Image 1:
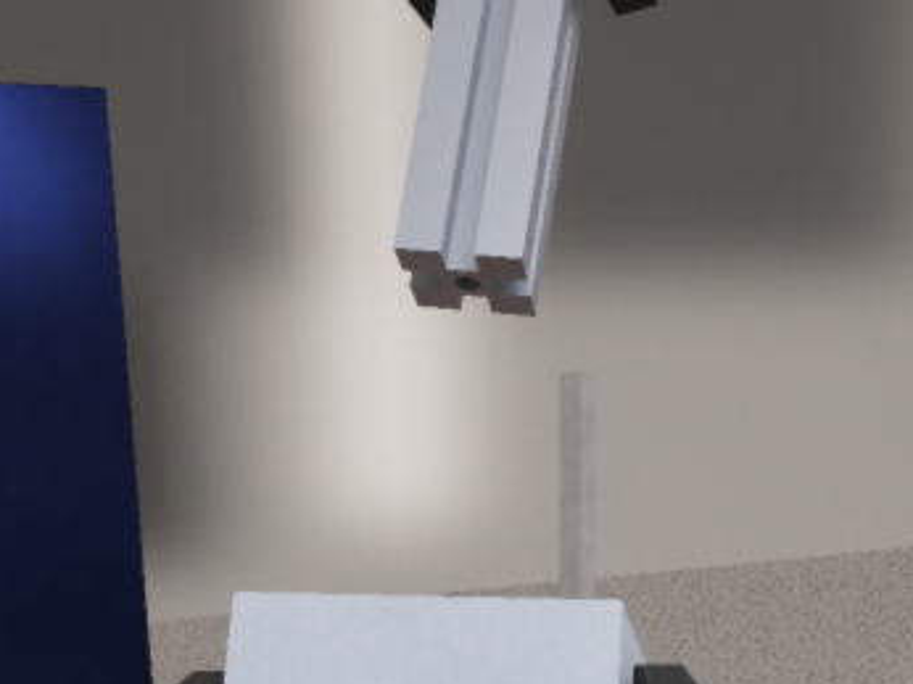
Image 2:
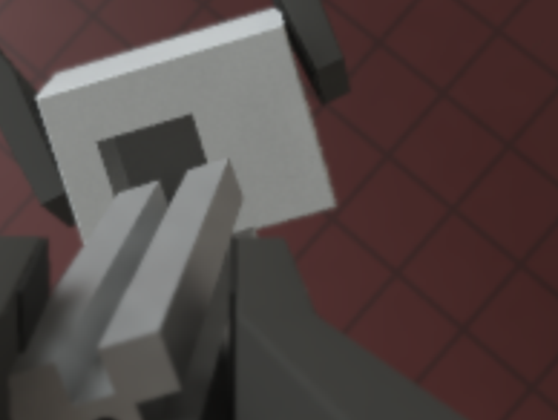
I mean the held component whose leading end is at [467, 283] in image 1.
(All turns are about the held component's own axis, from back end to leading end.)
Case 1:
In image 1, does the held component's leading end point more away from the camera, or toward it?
toward

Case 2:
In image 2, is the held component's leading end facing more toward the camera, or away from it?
away

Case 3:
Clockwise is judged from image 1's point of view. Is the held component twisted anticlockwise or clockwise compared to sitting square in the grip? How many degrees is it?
clockwise, 20°
